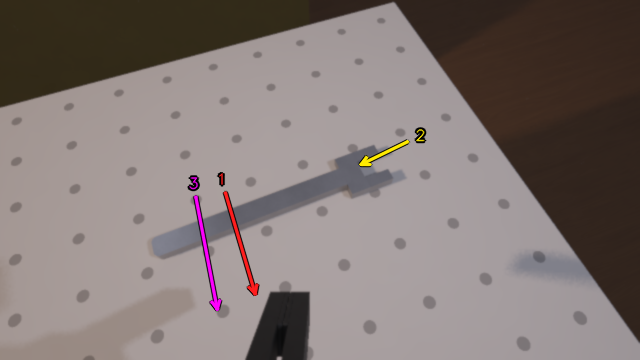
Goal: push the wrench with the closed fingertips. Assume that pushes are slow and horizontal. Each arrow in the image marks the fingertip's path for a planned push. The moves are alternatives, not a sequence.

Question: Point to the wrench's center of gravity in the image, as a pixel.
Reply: (285, 200)

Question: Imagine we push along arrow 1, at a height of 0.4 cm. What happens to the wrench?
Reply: It slides, and turns counterclockwise by about 40° (seen from above).

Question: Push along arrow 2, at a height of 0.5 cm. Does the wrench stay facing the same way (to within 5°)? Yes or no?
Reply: Yes
